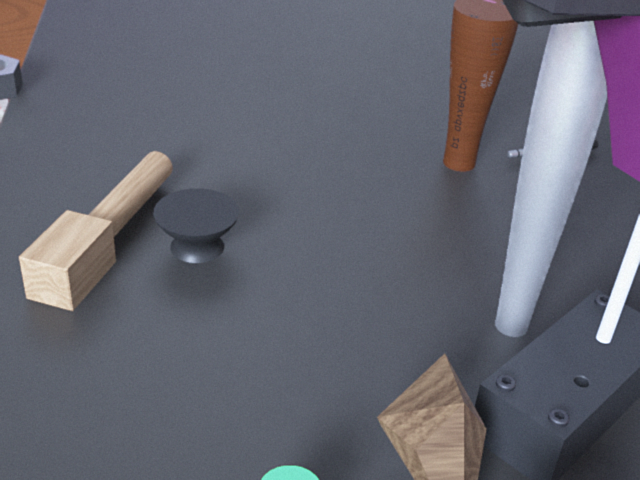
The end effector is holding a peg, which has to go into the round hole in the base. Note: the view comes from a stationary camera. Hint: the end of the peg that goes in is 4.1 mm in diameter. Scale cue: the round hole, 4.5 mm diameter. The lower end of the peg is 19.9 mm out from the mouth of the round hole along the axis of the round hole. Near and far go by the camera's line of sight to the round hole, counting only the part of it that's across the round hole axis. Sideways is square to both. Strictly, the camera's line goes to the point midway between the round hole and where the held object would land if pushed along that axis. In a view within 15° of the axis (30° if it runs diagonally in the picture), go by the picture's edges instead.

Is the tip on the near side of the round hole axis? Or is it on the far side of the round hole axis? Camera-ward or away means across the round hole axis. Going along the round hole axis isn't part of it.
near side

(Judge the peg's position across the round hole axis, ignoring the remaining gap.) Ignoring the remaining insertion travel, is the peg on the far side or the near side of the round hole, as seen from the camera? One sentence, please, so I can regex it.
It is on the near side.

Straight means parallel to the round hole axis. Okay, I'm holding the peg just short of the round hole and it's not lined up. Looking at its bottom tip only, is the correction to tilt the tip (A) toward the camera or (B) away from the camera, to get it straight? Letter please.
B

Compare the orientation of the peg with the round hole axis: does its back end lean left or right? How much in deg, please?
right, 1 degree
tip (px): (603, 338)
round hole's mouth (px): (581, 381)
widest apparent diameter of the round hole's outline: 15 px
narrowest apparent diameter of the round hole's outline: 10 px
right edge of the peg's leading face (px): (610, 341)
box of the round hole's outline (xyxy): [574, 376, 589, 386]
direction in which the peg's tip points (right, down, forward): [-0.13, 0.87, 0.48]
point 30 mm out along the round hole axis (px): (606, 307)
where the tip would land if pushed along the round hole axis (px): (586, 386)
